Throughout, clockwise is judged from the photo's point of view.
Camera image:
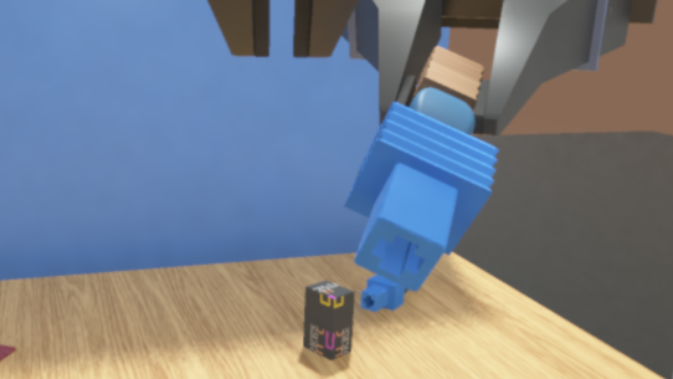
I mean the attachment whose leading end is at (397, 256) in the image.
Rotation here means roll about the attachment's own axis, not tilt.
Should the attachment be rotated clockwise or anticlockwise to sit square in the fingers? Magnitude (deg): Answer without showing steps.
anticlockwise, 24 degrees
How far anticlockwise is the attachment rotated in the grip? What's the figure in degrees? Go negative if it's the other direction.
-24
